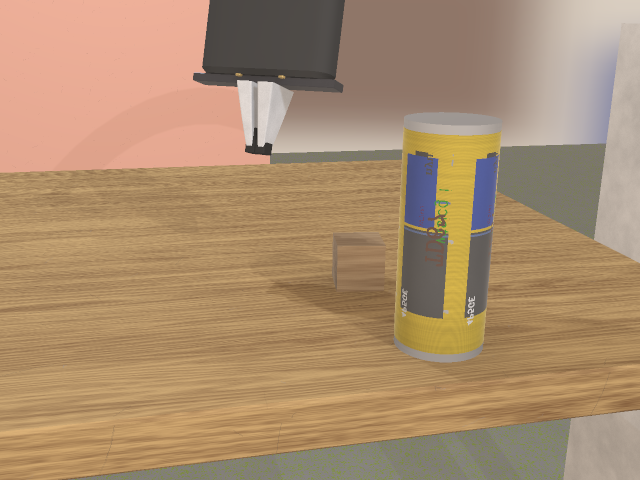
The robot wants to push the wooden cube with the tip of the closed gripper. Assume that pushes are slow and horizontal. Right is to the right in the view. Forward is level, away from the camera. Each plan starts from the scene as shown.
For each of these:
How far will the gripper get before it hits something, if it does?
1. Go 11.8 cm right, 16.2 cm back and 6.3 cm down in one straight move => About 10.9 cm
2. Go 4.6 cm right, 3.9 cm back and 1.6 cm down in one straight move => All the way
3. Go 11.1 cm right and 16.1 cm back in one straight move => About 14.0 cm
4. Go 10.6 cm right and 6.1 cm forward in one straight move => All the way
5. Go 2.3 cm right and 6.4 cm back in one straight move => All the way
